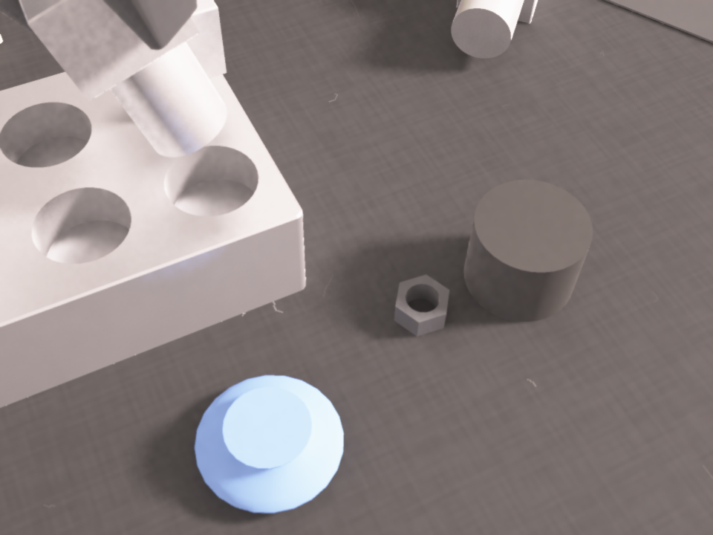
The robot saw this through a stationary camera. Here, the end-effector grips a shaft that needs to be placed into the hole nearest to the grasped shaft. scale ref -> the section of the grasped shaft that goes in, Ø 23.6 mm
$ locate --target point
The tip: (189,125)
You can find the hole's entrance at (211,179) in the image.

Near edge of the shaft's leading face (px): (192,152)
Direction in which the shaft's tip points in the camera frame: [0.34, 0.58, 0.74]
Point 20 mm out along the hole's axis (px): (203,133)
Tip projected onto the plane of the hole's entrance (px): (198,175)
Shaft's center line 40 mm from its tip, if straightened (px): (168,10)
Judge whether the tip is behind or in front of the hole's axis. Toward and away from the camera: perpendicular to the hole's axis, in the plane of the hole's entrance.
Behind
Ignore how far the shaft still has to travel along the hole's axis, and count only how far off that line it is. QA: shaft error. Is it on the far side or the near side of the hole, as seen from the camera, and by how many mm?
Far side, 2.6 mm
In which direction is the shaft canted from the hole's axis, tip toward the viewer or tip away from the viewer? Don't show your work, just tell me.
Toward
